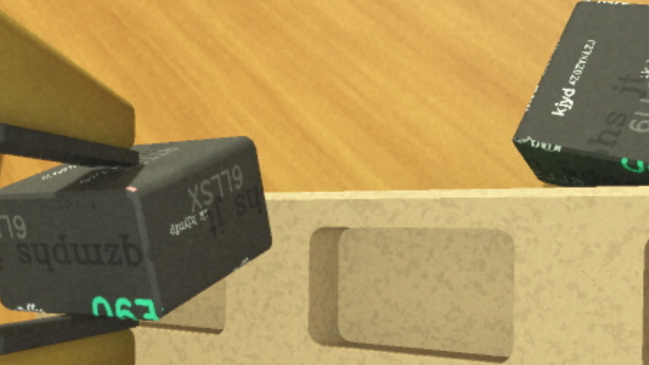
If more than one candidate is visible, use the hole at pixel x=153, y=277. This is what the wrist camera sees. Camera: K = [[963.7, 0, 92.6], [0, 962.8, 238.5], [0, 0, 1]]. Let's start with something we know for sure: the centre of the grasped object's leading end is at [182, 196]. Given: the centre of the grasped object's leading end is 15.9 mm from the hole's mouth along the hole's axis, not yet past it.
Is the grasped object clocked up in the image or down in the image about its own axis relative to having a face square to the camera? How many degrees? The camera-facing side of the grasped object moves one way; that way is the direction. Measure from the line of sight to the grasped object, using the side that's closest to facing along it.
19° down
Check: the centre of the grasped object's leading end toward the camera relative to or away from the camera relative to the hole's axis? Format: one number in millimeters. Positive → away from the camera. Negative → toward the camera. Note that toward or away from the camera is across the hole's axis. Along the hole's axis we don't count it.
-18.0
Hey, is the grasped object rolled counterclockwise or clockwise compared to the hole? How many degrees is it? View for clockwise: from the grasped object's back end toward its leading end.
1° counterclockwise
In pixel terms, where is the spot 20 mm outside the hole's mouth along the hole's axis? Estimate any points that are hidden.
[70, 281]
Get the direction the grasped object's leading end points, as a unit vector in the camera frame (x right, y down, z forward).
[0.64, -0.31, 0.70]
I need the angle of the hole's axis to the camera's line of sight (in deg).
39
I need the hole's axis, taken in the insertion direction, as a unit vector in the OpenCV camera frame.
[0.67, 0.00, 0.74]
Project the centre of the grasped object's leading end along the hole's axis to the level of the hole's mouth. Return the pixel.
[245, 199]
